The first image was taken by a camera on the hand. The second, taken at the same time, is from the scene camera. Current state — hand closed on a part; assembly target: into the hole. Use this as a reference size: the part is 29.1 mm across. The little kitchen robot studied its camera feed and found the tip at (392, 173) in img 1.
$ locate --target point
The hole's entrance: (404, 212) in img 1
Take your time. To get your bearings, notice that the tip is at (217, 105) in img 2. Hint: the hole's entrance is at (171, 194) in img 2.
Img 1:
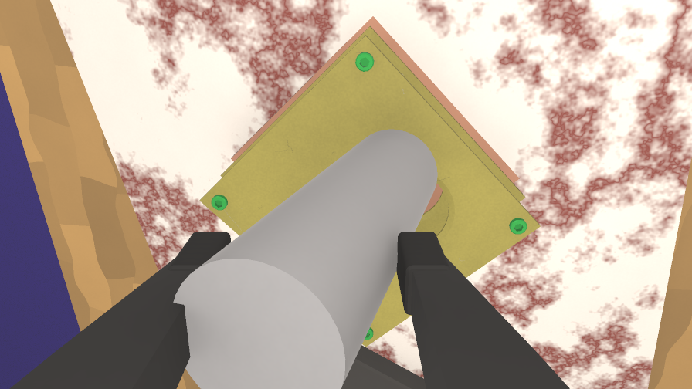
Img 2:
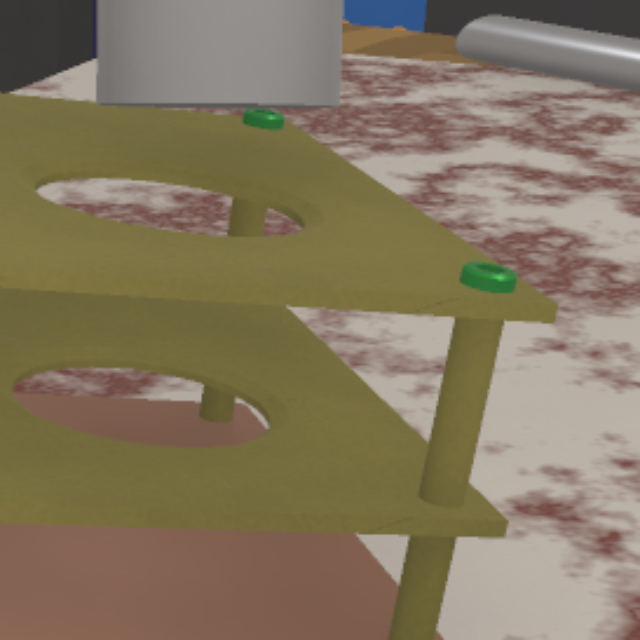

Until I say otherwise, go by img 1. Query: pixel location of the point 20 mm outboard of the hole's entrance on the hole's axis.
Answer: (405, 240)
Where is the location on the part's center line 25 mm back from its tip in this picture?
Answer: (373, 197)
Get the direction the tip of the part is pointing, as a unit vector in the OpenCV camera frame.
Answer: [0.30, -0.30, 0.91]
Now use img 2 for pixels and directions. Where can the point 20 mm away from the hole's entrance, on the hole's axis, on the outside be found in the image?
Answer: (197, 12)
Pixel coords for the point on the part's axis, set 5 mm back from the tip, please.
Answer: (218, 62)
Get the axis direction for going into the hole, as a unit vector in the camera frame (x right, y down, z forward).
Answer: [-0.14, 0.91, 0.39]
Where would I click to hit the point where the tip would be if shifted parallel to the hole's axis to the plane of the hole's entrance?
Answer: (208, 167)
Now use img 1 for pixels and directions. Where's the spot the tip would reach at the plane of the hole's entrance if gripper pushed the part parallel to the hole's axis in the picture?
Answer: (392, 165)
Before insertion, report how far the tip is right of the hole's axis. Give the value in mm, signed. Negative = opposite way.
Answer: -4.3
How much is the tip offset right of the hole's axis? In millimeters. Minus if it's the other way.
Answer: -4.3
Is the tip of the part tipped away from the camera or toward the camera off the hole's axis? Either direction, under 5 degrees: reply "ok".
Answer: away
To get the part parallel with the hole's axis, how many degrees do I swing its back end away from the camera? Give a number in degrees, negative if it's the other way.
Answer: 6.3
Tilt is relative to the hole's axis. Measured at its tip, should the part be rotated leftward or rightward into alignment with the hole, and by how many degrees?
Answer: Leftward, 11.4°
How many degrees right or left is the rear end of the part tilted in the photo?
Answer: 11.4° left.
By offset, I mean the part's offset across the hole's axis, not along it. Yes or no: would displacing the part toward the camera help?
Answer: No
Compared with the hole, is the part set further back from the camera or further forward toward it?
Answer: Further forward
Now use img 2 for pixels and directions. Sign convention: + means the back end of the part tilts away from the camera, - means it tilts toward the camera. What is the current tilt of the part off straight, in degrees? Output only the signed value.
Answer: +10.6
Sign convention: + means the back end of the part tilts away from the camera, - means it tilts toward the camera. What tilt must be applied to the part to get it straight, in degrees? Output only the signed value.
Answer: -10.6
